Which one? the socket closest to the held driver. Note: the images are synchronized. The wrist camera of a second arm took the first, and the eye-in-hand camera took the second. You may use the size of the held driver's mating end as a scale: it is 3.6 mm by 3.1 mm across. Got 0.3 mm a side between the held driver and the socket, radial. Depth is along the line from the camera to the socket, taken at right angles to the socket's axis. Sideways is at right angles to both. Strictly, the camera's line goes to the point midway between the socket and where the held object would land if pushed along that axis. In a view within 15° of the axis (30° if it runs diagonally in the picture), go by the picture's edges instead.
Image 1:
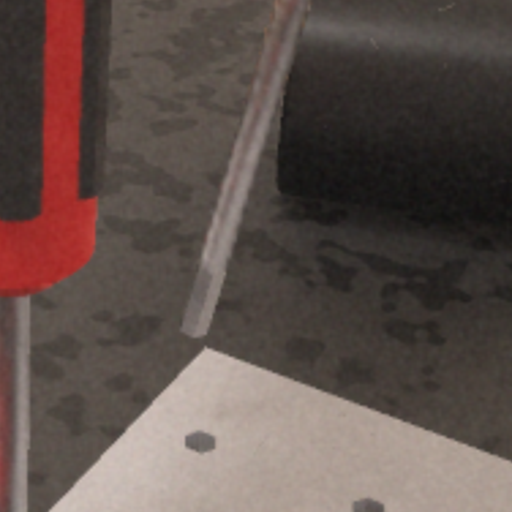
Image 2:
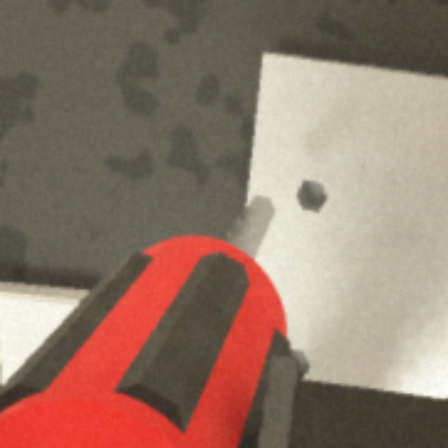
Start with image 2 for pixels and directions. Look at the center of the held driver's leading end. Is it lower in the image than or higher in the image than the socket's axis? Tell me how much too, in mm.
higher, 2 mm
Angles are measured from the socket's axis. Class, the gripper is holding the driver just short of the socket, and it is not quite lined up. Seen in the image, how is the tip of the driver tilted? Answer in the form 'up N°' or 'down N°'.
up 6°
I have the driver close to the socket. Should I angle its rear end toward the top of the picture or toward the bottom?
Top
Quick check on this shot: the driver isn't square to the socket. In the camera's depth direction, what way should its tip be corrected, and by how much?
Toward the camera, 8°
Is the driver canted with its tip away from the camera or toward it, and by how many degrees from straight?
Tip away from the camera, 8°
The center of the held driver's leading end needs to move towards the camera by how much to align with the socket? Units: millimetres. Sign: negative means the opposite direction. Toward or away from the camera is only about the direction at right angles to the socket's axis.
2
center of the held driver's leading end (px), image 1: (192, 329)
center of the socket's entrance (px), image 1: (200, 441)
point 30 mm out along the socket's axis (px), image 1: (220, 233)
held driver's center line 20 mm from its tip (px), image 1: (234, 193)
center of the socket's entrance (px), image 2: (311, 196)
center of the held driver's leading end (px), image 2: (261, 209)
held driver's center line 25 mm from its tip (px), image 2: (238, 251)
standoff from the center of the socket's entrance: 16 mm
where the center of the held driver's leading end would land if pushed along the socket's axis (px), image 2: (293, 191)
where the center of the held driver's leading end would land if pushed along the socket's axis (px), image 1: (183, 433)
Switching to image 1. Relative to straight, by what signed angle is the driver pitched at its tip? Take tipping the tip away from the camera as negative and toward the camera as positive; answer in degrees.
-4°
